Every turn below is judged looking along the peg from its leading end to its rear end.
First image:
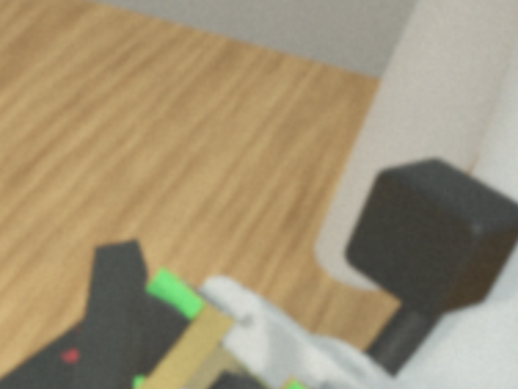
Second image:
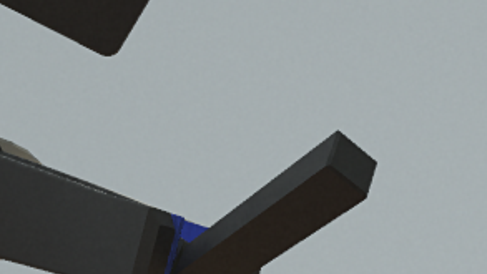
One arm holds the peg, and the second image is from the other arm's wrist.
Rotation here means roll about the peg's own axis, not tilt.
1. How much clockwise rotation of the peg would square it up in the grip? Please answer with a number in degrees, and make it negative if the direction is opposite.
-26
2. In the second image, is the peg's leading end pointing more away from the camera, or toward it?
toward
